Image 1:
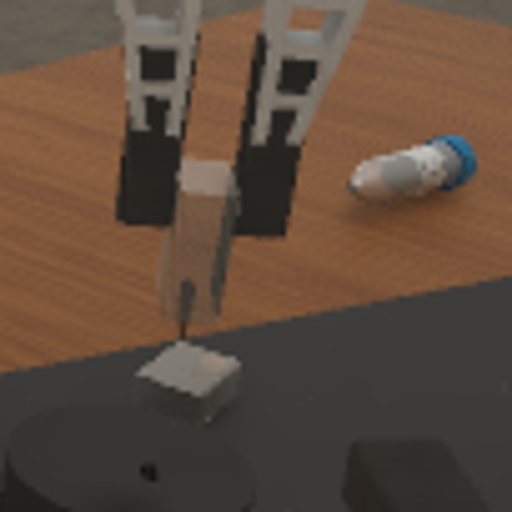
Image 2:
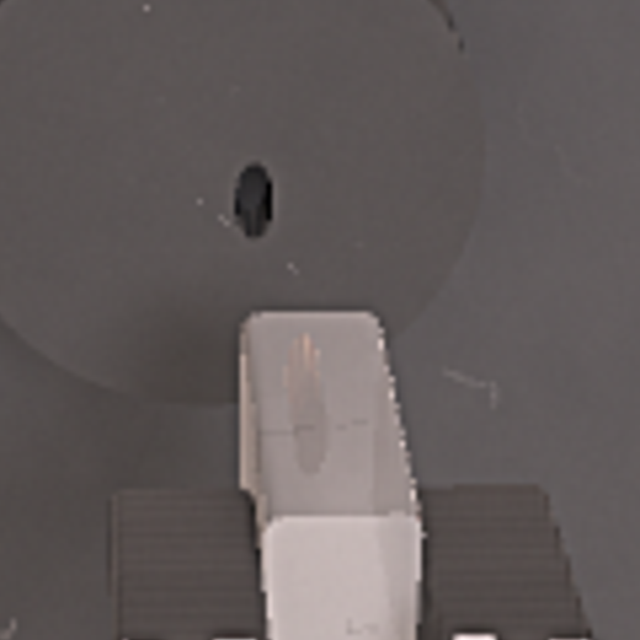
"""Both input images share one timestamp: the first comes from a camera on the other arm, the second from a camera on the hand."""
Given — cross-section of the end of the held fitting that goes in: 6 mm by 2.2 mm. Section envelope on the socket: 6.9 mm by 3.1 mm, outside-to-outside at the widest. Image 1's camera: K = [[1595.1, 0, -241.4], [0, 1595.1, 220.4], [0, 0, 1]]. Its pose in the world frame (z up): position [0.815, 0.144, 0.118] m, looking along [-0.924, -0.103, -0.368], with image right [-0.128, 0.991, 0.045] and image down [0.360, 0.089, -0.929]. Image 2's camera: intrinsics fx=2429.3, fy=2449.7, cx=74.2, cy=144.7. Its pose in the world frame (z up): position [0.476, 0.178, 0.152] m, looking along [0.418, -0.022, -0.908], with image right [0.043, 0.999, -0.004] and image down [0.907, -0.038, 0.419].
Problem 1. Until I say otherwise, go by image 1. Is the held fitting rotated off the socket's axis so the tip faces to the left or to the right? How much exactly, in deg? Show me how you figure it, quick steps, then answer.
Tip at x=181, y=330
20 mm back along its center line: x=199, y=222
If it were straight, that would be at x=198, y=221
The difference has a component of 1.0 px to the right
At about 6.26 px/mm, that's 1.0 / 6.26 = 0.2 mm
Its back end leans asin(0.2 / 20) = 1° that way, so its tip points to the left
Answer: left, 1°
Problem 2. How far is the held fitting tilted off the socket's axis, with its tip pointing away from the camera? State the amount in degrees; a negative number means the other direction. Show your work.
If it were straight, the held fitting would be seen about 66° from end-on
It's seen about 64° from end-on
Its back end leans 66 - 64 = 2° nearer to the camera, so its tip points further from the camera
Answer: 2
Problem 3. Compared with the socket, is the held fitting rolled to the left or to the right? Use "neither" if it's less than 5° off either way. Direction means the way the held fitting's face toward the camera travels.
neither
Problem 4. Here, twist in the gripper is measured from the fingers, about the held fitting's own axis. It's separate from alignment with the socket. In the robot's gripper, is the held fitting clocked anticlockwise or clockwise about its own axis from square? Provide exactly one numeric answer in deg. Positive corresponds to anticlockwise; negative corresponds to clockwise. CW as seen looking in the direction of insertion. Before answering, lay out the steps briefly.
Across its tip, its midline runs from x=174, y=329 to x=187, y=330
Square in the fingers, that would run from x=174, y=329 to x=187, y=330
So it's rolled about 0°
Answer: 0
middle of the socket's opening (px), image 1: x=150, y=472
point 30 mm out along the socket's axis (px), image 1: x=174, y=318
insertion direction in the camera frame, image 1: [-0.05, 0.93, 0.37]
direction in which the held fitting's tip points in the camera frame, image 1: [-0.04, 0.91, 0.40]
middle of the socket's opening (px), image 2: x=254, y=201
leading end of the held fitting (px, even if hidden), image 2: x=301, y=369
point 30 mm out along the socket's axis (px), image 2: x=281, y=393
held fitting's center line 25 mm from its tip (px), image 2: x=335, y=591
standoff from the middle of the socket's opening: 27.7 mm
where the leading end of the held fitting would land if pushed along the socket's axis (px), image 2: x=273, y=195
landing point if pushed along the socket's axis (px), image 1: x=158, y=472
